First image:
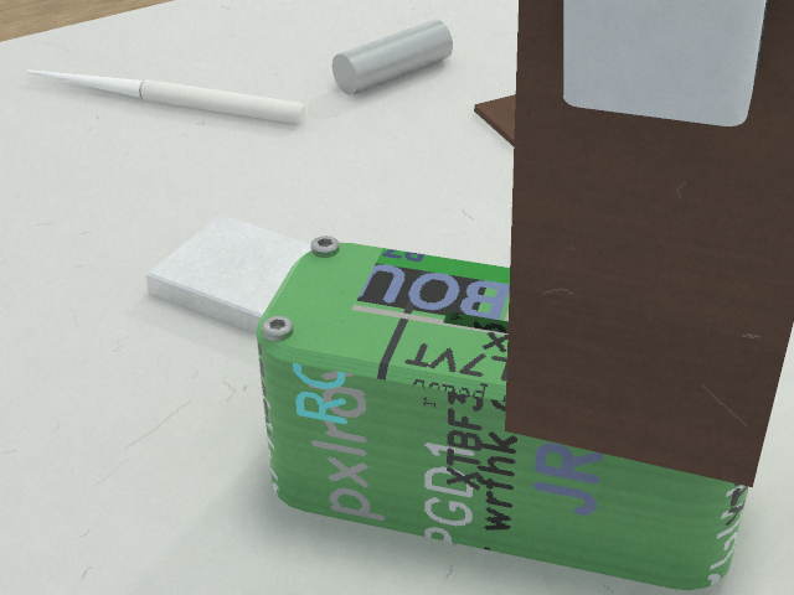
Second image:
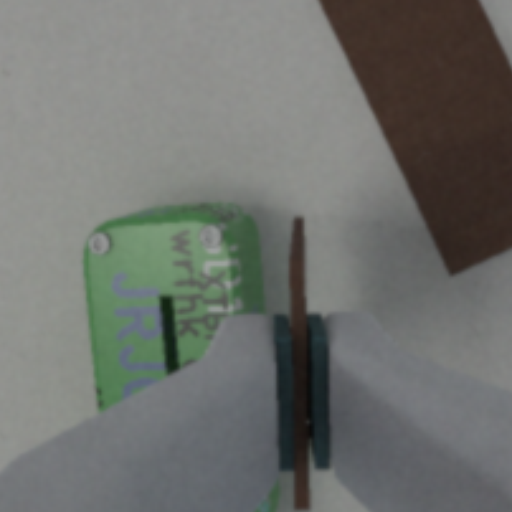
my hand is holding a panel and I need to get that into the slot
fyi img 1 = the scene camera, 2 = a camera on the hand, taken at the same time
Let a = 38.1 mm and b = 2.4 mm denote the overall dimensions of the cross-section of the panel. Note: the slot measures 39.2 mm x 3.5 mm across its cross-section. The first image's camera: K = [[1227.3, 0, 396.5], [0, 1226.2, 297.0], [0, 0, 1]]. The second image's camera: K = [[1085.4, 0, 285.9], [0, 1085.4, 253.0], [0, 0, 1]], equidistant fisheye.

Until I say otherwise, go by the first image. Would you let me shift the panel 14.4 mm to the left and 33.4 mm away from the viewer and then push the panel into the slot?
No. Swing the panel's back end 5 deg away from the viewer, pivoting on its tip. Turn it 3 deg anticlockwise, as seen from its back end. Then make that move, and guide it straight in.
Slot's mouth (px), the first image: (551, 334)
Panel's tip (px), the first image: (626, 453)
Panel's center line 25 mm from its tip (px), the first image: (642, 337)
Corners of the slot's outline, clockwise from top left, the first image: (447, 311), (662, 347), (660, 359), (442, 322)
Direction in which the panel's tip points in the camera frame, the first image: [0.04, 0.74, 0.67]
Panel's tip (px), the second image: (300, 300)
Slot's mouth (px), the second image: (173, 377)
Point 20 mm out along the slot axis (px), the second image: (154, 397)
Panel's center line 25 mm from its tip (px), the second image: (300, 319)
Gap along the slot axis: 5.2 mm
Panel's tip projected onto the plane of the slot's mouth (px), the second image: (303, 297)
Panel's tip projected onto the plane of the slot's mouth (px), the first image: (623, 477)
